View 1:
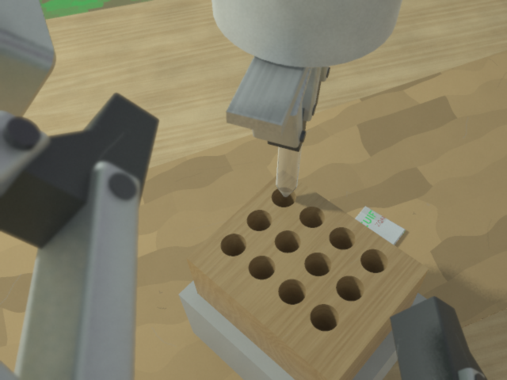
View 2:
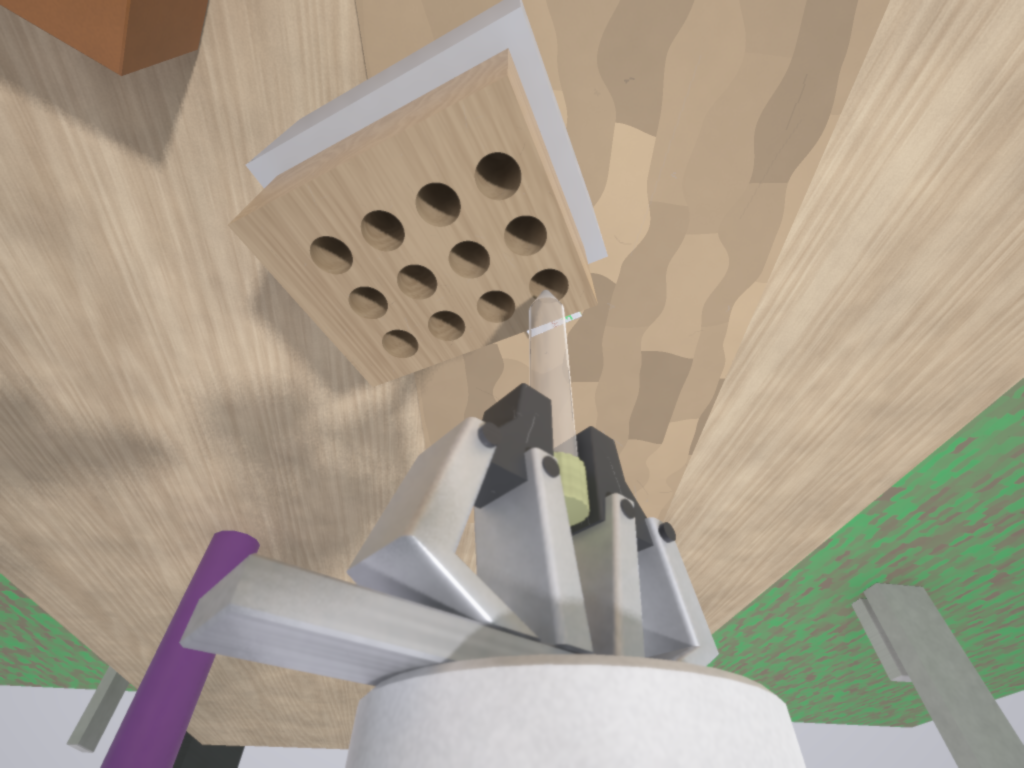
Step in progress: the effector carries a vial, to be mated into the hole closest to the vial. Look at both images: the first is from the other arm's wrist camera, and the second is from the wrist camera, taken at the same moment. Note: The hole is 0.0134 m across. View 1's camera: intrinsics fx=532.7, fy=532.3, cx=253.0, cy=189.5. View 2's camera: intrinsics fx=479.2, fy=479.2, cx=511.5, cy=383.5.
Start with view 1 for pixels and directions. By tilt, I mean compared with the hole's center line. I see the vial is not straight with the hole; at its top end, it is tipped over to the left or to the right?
It is tipped to the right.

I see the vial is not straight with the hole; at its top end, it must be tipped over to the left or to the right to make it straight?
It must be tipped to the left.

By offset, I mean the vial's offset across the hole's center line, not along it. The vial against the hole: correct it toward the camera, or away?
away

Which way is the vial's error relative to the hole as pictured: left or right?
Right

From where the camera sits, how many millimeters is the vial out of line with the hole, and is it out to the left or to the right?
1.0 mm, to the right
